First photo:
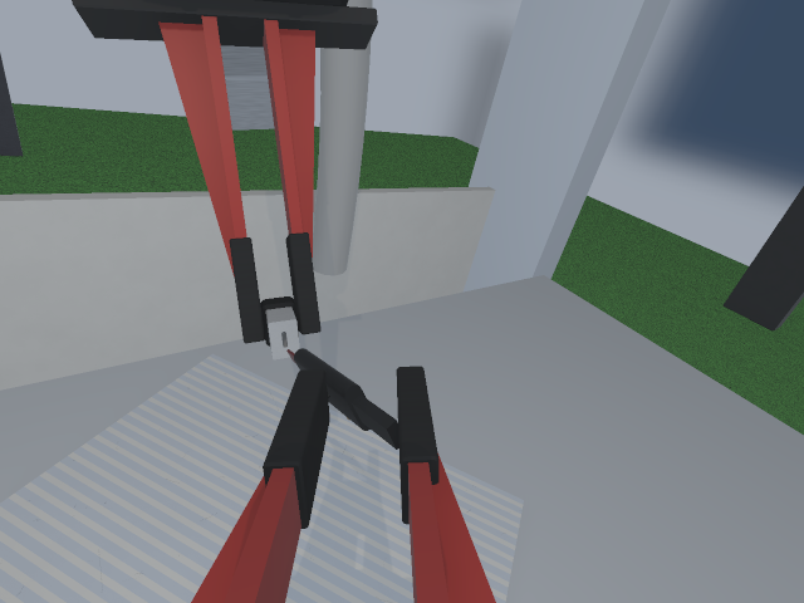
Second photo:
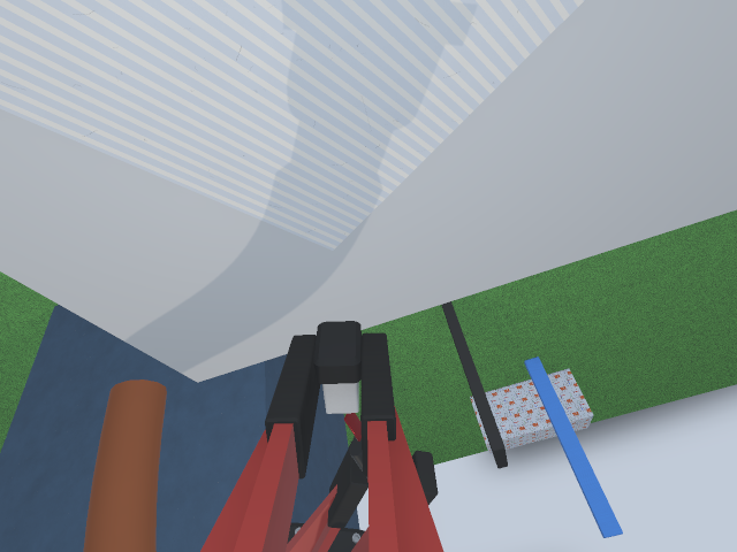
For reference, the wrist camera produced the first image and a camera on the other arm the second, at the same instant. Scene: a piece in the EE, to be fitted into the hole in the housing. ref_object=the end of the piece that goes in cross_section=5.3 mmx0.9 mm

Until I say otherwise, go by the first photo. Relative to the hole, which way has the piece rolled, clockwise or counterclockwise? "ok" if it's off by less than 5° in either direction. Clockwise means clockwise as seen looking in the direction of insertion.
counterclockwise
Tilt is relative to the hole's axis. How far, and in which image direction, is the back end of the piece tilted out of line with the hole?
19° to the right
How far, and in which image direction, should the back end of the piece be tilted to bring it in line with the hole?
19° to the left
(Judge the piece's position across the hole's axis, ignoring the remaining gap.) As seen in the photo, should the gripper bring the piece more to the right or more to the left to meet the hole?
It should bring it more to the left.
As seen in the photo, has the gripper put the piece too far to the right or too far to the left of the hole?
It has put it too far to the right.
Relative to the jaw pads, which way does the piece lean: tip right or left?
left
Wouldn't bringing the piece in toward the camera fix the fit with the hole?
Yes
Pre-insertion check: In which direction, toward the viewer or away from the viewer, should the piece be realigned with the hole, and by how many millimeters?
Toward the viewer, 1 mm
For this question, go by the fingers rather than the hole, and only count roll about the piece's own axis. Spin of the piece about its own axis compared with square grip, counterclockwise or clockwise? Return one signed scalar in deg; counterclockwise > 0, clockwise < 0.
22
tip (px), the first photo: (290, 355)
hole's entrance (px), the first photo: (284, 339)
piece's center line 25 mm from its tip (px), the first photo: (328, 383)
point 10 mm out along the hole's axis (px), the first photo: (287, 351)
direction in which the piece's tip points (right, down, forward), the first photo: [-0.62, -0.23, 0.75]
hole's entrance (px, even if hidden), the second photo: (343, 393)
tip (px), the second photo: (347, 413)
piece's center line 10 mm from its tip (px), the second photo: (358, 429)
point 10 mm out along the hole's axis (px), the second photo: (344, 413)
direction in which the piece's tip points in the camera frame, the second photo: [-0.34, -0.76, -0.55]
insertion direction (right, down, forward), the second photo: [-0.02, -0.81, -0.59]
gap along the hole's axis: 11 mm
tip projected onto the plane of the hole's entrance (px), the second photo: (345, 391)
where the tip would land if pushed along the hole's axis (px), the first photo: (287, 342)
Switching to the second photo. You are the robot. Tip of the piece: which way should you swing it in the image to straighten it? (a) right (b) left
a
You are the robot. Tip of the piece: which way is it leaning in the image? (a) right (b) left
b
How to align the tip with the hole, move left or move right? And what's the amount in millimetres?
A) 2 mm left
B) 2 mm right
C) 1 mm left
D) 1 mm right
C
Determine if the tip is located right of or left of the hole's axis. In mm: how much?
1 mm right
